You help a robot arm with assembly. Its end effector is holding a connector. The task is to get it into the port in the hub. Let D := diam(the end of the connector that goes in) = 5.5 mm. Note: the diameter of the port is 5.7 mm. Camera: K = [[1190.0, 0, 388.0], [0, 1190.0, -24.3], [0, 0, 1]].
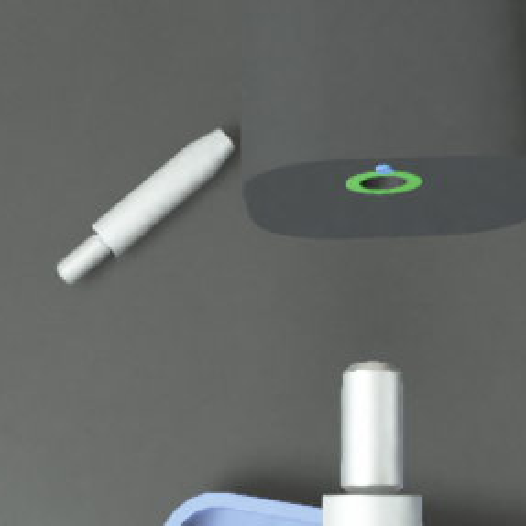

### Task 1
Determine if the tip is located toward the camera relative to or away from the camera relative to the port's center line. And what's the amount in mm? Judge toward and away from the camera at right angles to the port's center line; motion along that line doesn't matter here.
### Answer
Toward, 21 mm
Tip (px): [372, 364]
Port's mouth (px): [383, 182]
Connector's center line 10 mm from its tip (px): [372, 483]
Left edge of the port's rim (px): [359, 183]
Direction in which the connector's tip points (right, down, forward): [0.00, -0.91, 0.41]
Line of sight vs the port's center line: 73°
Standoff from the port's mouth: 23 mm
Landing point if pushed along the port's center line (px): [364, 122]
